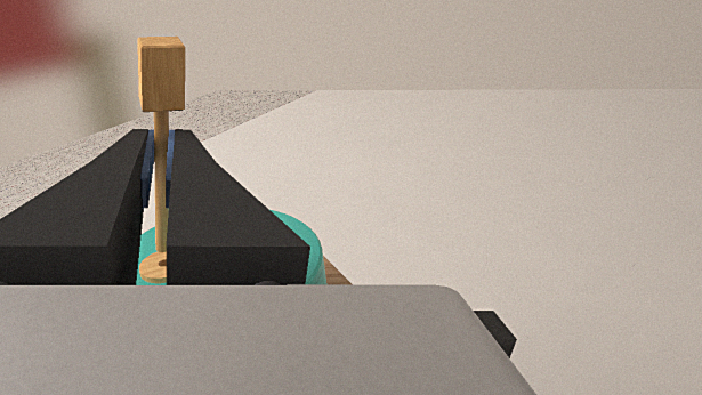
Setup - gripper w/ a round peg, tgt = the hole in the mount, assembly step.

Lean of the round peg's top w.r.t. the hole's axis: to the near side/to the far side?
near side
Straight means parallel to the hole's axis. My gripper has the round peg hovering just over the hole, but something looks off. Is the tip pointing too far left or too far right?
Too far left.
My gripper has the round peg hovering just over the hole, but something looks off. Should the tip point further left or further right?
Further right.
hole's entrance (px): (165, 262)
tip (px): (162, 248)
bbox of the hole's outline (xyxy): [158, 258, 172, 266]
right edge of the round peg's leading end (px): (168, 248)
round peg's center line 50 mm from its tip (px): (161, 104)
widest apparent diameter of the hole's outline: 14 px
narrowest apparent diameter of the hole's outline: 7 px
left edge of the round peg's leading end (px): (155, 249)
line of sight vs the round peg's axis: 52°
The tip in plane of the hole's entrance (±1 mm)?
no
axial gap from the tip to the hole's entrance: 5.4 mm
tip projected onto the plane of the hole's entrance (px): (165, 263)
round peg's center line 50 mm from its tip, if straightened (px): (130, 99)
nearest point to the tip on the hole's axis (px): (162, 247)
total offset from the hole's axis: 0.8 mm
